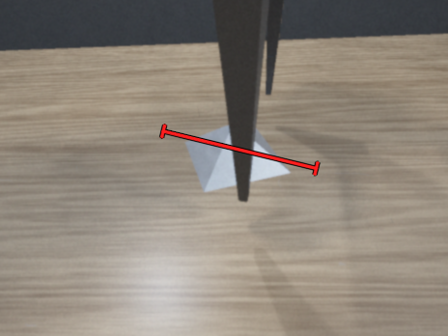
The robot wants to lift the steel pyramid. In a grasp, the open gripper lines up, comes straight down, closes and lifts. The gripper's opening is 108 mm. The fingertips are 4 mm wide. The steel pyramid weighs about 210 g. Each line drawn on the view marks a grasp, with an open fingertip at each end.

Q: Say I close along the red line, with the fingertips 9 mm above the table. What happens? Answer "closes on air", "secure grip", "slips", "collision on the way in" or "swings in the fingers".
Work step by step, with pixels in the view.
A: Open fingertips: [163, 131] and [316, 168]
Way in: clear.
The fingers overlap it by 13 mm from their tips.
They meet a corner or a slope.
That's too steep for friction to hold.
Answer: slips
